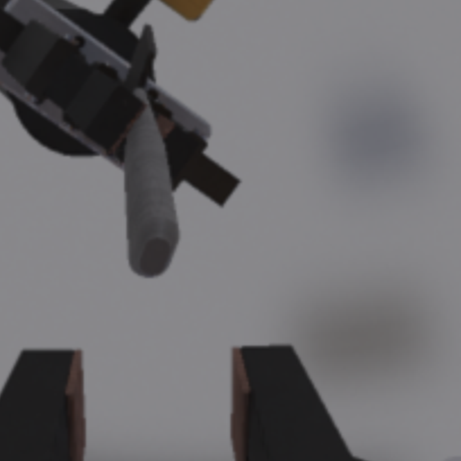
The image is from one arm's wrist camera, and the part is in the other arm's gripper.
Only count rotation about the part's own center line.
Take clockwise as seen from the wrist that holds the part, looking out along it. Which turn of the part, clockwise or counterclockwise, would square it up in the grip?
counterclockwise
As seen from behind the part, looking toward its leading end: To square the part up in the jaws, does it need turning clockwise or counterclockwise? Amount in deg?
counterclockwise, 19 deg
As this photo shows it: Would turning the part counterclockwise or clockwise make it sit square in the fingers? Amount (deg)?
clockwise, 19 deg
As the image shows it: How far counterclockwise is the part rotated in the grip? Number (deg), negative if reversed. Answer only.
19
